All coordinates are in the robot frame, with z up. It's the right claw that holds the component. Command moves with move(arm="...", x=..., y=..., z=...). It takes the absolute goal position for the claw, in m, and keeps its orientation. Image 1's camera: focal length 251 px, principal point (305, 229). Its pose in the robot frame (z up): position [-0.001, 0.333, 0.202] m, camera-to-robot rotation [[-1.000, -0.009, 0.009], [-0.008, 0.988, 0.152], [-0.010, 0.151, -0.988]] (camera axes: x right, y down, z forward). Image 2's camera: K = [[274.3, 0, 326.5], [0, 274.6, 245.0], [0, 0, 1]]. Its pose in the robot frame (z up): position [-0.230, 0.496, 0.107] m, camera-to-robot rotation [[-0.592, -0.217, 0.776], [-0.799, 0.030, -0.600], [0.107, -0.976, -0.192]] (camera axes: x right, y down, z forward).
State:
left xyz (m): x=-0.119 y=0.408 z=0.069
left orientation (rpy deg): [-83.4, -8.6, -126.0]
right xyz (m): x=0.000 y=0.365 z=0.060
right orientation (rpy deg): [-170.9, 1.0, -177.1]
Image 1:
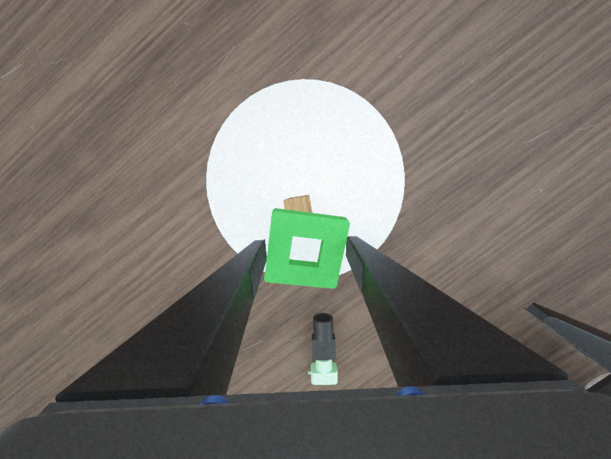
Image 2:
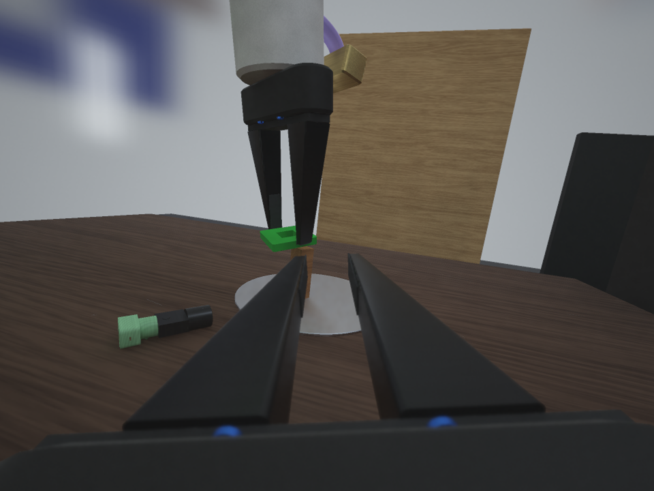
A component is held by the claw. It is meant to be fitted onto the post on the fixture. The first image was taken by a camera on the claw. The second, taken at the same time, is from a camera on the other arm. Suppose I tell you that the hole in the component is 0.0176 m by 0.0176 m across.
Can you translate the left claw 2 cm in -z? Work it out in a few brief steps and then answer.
Now at x=-0.119 y=0.408 z=0.069
Move by x=0.000 y=0.000 z=-0.020
x: -0.119 + 0.000 = -0.119
y: 0.408 + 0.000 = 0.408
z: 0.069 - 0.020 = 0.049
So: move(arm="left", x=-0.119, y=0.408, z=0.049)

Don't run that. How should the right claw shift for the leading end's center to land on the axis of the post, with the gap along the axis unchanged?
move(arm="right", x=0.004, y=0.344, z=0.060)

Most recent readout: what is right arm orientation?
[-170.9, 1.0, -177.1]
